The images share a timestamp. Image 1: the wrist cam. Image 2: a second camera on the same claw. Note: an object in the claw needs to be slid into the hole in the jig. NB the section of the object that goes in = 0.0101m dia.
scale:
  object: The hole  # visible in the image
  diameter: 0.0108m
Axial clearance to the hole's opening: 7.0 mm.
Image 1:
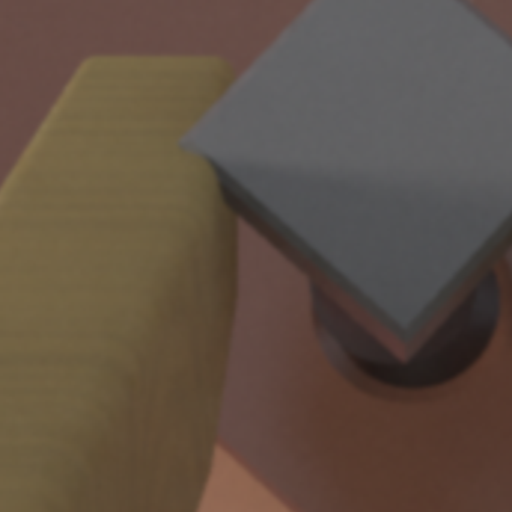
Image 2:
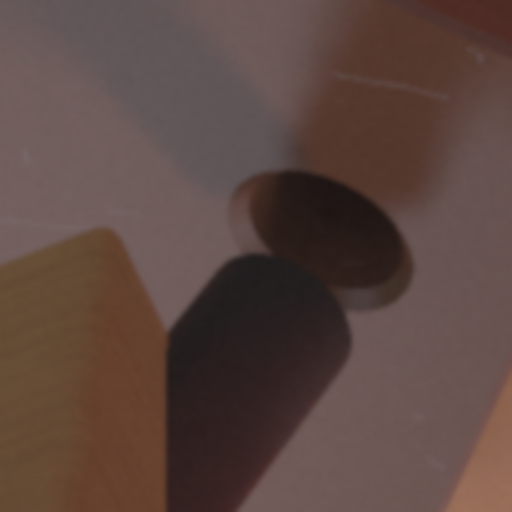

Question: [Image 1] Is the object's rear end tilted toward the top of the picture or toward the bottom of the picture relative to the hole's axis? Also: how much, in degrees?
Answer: 1 deg up
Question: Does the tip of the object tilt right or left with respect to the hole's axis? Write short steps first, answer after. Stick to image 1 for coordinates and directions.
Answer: Tip at (393, 281)
30 mm back along its center line: (393, 166)
If it were straight, that would be at (290, 173)
The difference has a component of 101.7 px right
At about 19.28 px/mm, that's 101.7 / 19.28 = 5.3 mm
Its rear end leans asin(5.3 / 30) = 10° that way, so its tip points left
Final answer: left
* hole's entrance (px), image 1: (412, 301)
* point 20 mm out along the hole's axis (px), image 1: (352, 238)
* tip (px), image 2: (280, 318)
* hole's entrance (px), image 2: (319, 242)
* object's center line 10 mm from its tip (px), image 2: (206, 413)
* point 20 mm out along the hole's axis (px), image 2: (201, 471)
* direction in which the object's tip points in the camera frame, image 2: [0.43, -0.61, 0.66]
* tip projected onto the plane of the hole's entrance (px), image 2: (319, 241)
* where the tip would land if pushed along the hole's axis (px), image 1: (413, 301)
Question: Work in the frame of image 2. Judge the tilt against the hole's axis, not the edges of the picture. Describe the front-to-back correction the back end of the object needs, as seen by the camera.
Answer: Leaning away from the camera
